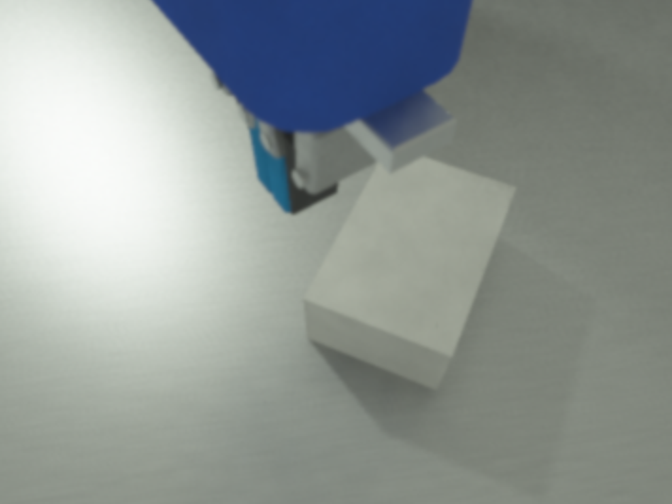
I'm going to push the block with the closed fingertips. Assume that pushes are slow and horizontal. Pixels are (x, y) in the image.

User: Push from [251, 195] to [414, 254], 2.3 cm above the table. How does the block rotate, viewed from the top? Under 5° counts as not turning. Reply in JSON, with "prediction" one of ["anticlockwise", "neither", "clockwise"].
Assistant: {"prediction": "neither"}
